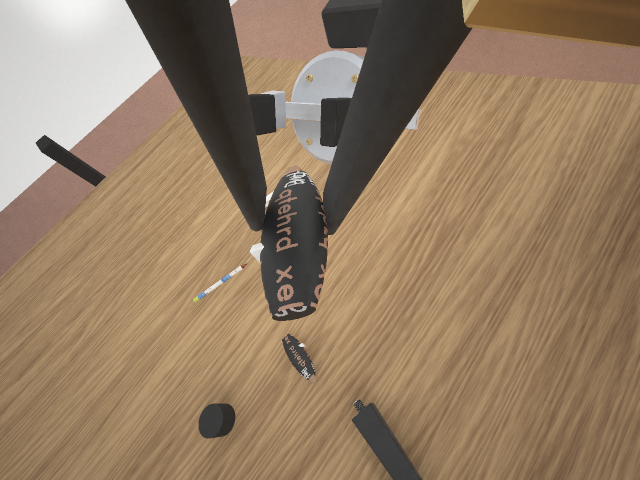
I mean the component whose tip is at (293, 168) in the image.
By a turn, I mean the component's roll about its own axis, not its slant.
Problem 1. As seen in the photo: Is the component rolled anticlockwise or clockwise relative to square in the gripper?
anticlockwise
